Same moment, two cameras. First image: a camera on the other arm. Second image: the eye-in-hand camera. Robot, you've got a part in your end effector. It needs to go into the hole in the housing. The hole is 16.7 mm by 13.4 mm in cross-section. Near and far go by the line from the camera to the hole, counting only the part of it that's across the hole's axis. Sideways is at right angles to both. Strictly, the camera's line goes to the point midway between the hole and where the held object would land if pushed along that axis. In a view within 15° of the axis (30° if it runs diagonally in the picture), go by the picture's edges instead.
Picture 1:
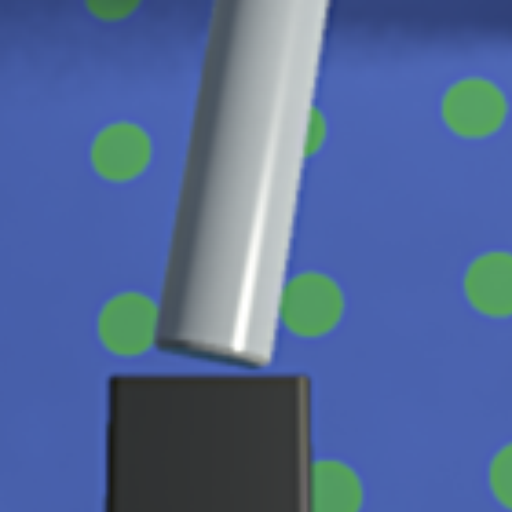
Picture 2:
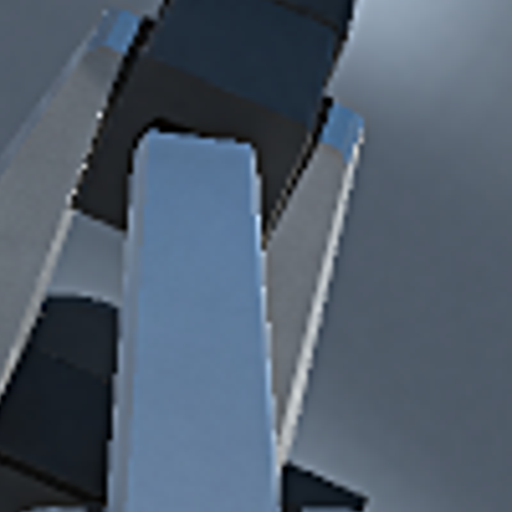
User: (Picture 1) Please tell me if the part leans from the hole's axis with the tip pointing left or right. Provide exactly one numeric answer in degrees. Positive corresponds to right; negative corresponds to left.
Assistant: -9
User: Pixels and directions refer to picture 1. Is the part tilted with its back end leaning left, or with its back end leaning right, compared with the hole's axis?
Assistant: Right
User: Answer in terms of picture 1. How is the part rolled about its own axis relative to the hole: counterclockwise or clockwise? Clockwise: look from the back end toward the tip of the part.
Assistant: Counterclockwise
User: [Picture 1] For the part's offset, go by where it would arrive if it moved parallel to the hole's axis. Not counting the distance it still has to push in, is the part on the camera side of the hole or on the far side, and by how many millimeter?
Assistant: On the far side, 2.1 mm.
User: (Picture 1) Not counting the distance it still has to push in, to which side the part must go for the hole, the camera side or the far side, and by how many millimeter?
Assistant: To the camera side, 2.1 mm.
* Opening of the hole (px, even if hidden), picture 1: [209, 383]
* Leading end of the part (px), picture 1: [210, 358]
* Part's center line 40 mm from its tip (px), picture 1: [258, 72]
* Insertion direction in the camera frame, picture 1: [0.00, 0.97, -0.25]
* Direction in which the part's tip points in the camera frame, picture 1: [-0.16, 0.95, -0.25]
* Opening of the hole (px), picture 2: [192, 170]
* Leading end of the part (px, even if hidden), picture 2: [194, 166]
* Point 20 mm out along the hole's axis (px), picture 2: [166, 234]
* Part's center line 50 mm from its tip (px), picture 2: [193, 383]
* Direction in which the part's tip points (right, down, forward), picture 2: [0.00, -0.30, 0.95]
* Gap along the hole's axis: 3.6 mm
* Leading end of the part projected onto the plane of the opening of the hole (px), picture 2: [198, 156]
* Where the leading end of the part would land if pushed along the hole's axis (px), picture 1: [209, 385]
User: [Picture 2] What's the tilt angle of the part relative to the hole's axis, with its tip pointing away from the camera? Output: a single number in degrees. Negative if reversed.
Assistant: 0
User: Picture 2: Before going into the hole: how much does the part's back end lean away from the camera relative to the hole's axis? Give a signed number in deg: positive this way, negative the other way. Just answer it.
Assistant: 0
